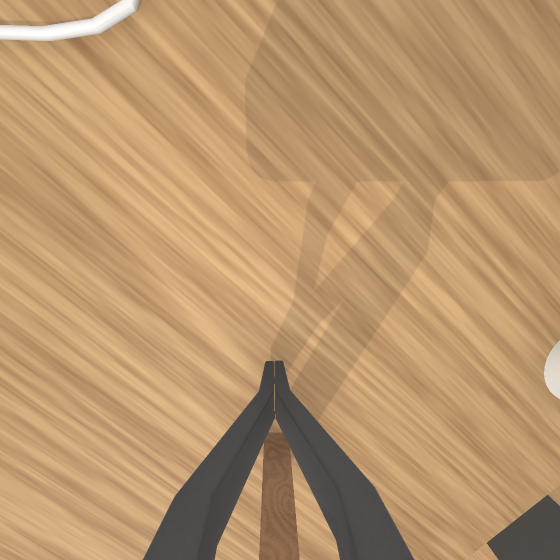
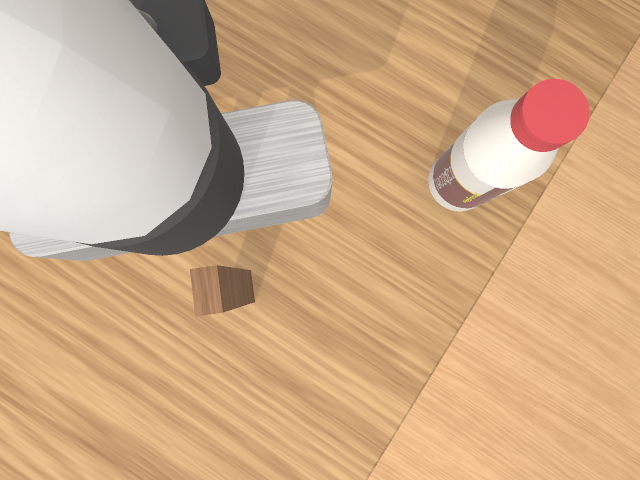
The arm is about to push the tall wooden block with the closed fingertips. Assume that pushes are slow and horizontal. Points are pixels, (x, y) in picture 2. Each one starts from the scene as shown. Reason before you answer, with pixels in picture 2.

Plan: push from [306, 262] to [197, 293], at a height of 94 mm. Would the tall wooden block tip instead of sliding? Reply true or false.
Center of mass: [228, 288]
The push is 94 mm up, and the edge of the base is 7 mm past the center of mass.
Tipping takes table friction over about 0.1, and most tables have more.
Answer: true

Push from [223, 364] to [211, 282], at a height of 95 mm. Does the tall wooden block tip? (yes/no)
Center of mass: [228, 288]
The push is 95 mm up, and the edge of the base is 12 mm past the center of mass.
Tipping takes table friction over about 0.1, and most tables have more.
Answer: yes
